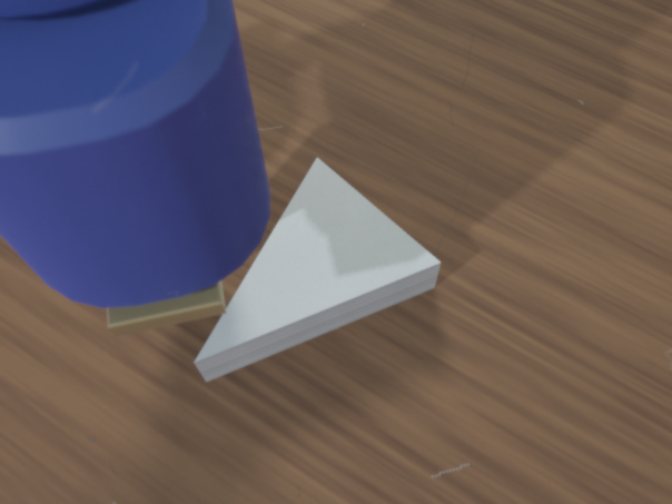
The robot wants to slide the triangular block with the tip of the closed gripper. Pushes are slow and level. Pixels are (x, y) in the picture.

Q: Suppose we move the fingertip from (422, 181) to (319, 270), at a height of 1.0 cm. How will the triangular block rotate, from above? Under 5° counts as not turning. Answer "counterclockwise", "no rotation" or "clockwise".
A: no rotation
